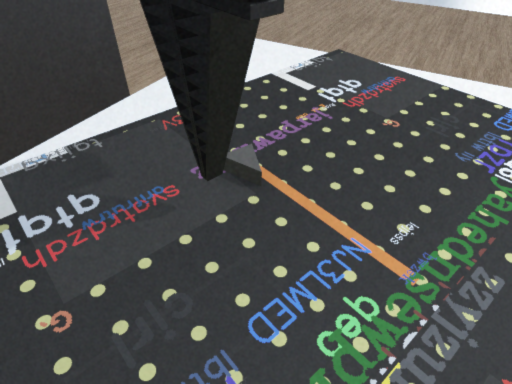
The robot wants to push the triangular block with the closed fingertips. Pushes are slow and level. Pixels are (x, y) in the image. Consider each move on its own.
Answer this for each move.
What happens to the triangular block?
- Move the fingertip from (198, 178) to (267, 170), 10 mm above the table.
It slides, and turns counterclockwise by about 35° (seen from above).
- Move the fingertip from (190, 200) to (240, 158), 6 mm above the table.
It slides, and turns clockwise by about 50° (seen from above).
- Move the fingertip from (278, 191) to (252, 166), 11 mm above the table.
It slides along with almost no turn.
